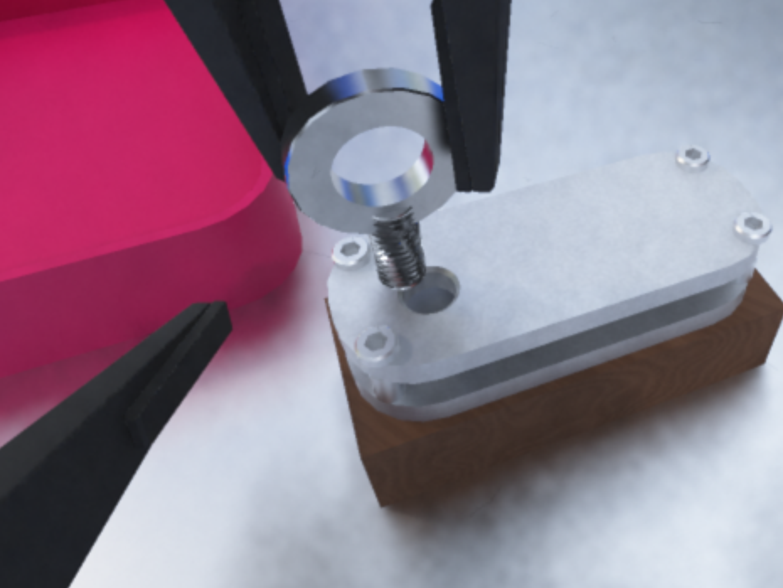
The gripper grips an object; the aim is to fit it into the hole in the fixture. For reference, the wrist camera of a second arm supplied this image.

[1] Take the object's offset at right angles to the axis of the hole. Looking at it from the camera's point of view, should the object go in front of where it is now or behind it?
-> front
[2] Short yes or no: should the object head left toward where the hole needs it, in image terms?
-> No
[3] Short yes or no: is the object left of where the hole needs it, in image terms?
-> Yes
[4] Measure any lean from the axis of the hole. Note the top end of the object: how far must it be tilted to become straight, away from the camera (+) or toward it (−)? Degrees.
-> 2°
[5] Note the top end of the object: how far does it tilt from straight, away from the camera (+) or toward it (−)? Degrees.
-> -2°
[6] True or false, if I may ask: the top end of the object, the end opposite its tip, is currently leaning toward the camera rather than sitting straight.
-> True
